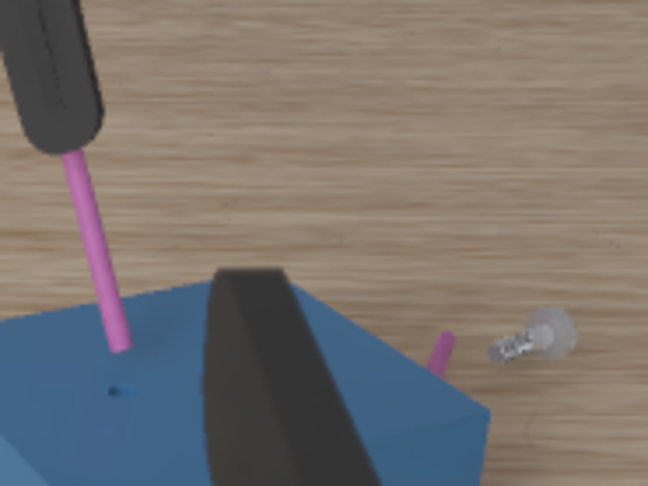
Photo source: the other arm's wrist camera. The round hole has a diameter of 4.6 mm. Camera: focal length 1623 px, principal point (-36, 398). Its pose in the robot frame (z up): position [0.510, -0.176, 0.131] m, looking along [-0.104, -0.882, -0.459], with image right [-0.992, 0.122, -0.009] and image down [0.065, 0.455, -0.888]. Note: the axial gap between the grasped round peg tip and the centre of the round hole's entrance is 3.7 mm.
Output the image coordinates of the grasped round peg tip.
(121, 348)
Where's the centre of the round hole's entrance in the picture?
(121, 391)
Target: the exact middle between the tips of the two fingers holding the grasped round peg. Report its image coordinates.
(72, 150)
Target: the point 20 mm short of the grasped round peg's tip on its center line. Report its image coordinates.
(94, 241)
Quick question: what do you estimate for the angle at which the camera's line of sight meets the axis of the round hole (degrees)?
63°
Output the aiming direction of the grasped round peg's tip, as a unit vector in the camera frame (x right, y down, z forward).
[0.26, 0.95, 0.18]
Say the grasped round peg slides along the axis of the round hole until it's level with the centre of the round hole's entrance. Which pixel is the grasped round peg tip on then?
(121, 366)
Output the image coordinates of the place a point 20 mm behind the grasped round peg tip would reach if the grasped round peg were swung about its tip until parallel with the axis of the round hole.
(125, 245)
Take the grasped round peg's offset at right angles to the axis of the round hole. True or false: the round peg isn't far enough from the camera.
False
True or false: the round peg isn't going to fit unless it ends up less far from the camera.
True
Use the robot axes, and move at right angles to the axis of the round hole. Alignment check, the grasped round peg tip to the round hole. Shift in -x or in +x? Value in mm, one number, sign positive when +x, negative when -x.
2
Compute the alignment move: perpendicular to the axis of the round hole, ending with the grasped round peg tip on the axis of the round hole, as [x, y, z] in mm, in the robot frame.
[2.0, 9.7, 0.0]
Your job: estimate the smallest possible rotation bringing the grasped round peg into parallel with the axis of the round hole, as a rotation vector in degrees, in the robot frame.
[-18, -13, 0]
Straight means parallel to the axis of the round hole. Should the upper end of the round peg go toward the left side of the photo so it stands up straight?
No
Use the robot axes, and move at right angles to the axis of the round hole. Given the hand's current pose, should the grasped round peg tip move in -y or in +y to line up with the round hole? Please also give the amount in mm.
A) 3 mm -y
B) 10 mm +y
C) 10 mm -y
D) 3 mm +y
B
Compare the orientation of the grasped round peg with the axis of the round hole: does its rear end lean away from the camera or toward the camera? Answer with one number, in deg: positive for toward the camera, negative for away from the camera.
-15
